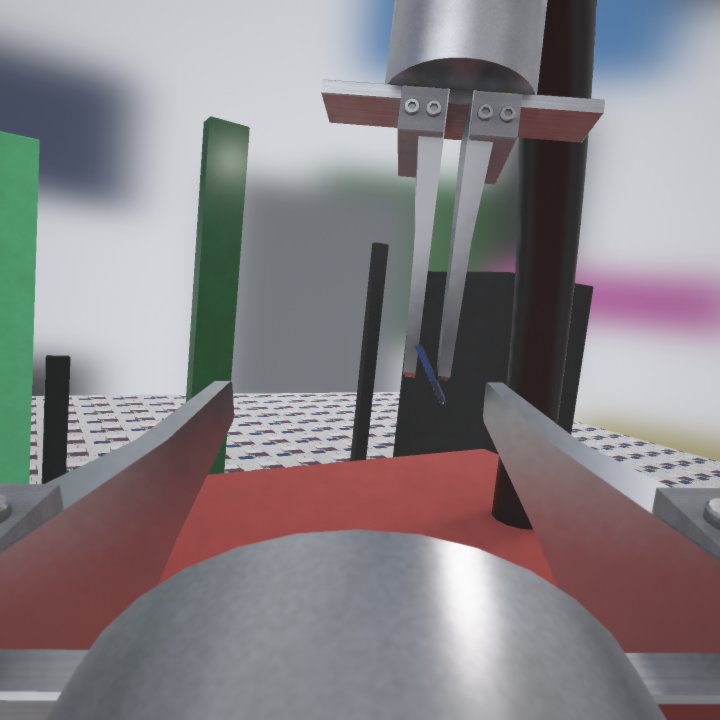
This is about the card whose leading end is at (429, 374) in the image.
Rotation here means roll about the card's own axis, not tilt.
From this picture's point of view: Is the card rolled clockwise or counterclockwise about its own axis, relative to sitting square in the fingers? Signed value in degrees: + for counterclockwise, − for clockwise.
30
